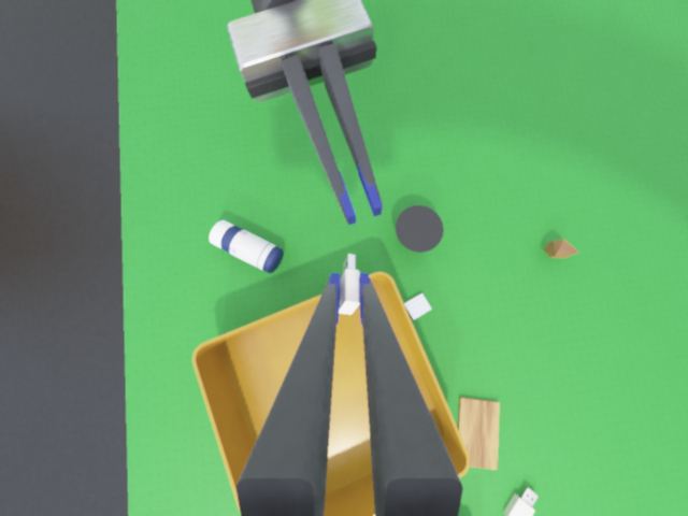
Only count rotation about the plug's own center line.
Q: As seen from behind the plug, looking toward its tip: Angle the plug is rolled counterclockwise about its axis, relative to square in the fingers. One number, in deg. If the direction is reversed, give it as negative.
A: -15.7
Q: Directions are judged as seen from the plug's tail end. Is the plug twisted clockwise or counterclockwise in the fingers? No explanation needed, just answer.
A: Clockwise
